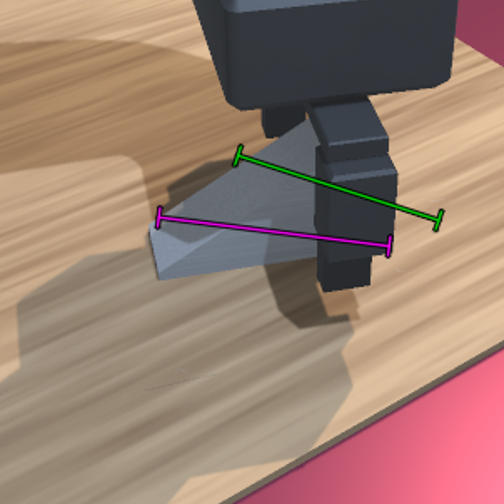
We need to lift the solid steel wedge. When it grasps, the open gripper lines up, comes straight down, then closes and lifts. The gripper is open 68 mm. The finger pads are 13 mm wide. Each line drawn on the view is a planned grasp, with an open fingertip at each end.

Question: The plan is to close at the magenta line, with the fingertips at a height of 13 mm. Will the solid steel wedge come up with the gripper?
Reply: No.
